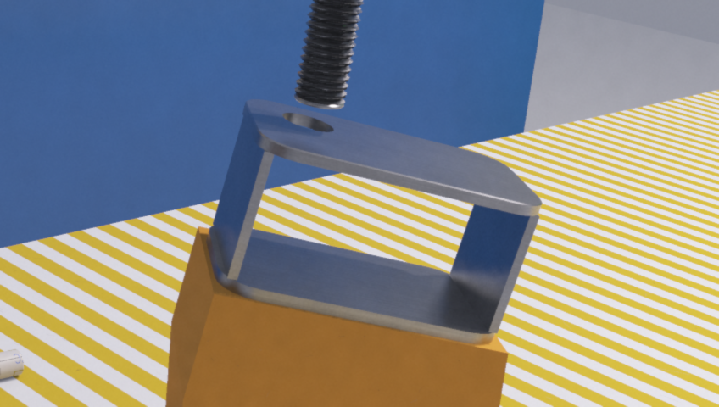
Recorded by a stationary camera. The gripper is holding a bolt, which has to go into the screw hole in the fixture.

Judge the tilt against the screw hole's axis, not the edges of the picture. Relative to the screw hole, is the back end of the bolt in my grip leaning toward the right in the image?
No

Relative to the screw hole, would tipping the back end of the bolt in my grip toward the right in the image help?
Yes

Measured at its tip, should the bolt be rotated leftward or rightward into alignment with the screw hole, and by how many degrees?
Leftward, 6.4°

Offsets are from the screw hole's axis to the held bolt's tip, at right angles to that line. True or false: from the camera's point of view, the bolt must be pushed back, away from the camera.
True

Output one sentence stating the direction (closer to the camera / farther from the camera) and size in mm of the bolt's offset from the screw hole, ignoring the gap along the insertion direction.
The bolt is 6.1 mm closer to the camera.

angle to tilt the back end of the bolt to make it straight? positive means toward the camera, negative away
-2.0°

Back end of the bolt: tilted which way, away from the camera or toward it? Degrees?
Toward the camera, 2.0°

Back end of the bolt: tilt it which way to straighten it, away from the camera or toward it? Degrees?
Away from the camera, 2.0°

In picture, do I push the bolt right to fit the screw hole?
No

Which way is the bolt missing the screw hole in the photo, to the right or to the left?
It's missing it to the right.

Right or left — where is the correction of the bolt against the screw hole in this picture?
Left
